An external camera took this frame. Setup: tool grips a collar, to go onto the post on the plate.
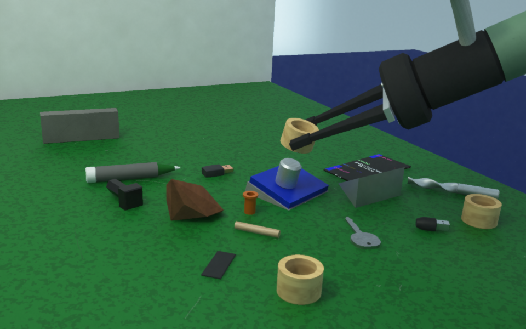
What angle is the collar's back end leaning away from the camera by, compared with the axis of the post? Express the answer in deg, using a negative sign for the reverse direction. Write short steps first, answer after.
If it were straight, the collar would be seen about 64° from end-on
It's seen about 65° from end-on
Its back end leans 65 - 64 = 1° away from the camera, so its leading end points towards the camera
Final answer: 1

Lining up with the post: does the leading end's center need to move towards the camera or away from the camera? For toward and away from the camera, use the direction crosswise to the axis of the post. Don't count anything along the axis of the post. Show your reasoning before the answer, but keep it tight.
Leading end at (296, 145), post at (291, 162)
Gap along the axis ≈ 18.8 mm
Pushed straight on, it lands at (291, 160)
Its miss has a component of 1.8 px away from the camera
Scale that way ≈ 0.46 px/mm
Offset = 1.8 / 0.46 = 3.9 mm
Final answer: Towards
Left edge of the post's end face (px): (282, 160)
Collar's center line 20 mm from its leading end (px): (302, 127)
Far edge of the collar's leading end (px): (298, 138)
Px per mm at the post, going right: 1.0
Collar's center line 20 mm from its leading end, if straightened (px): (301, 127)
